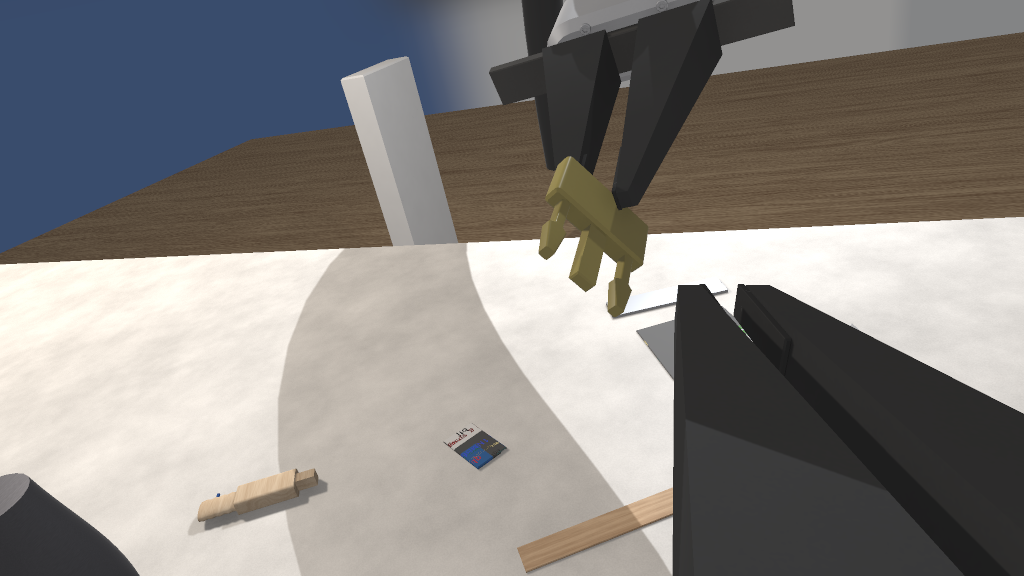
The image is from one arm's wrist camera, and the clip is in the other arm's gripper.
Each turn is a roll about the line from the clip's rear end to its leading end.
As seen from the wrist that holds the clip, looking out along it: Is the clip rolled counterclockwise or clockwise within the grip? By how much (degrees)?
29° clockwise

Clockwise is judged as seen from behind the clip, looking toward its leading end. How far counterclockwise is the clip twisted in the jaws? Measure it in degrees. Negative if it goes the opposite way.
-29

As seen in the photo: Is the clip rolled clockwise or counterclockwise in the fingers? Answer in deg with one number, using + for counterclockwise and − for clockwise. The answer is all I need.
+29
